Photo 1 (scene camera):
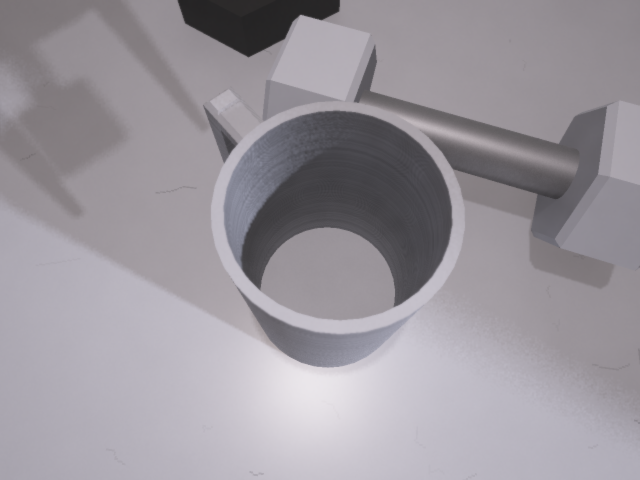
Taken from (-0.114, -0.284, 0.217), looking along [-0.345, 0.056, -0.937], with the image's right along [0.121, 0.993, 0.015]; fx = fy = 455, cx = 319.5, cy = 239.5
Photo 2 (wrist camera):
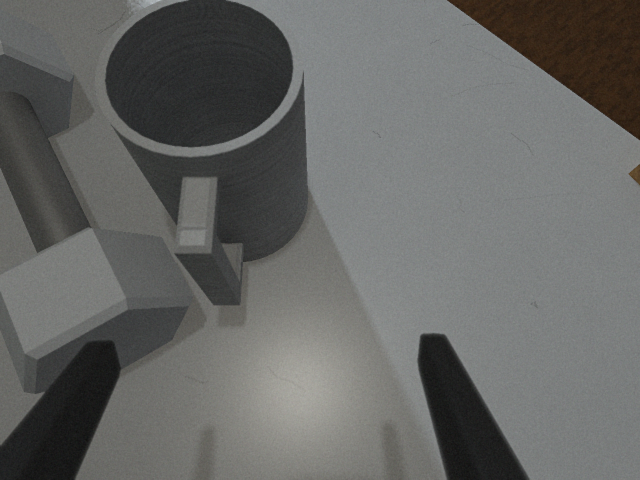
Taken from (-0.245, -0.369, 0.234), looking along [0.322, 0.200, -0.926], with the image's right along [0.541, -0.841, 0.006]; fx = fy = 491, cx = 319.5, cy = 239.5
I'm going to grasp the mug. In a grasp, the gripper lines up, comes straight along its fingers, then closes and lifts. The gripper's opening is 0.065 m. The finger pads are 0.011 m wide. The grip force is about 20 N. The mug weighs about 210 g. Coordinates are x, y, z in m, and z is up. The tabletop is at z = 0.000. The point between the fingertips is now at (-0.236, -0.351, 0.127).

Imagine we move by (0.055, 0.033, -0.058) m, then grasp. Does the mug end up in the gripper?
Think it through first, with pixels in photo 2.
Open fingertips: (206, 206) and (380, 203)
Their height above the table: 0.069 m
Way in: a finger hits the mug at (190, 253).
Answer: No.

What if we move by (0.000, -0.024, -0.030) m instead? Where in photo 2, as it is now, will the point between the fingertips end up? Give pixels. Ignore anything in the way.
(354, 421)

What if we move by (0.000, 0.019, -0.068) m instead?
(240, 354)

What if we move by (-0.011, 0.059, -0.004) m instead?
(44, 260)

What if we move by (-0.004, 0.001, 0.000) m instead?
(253, 364)
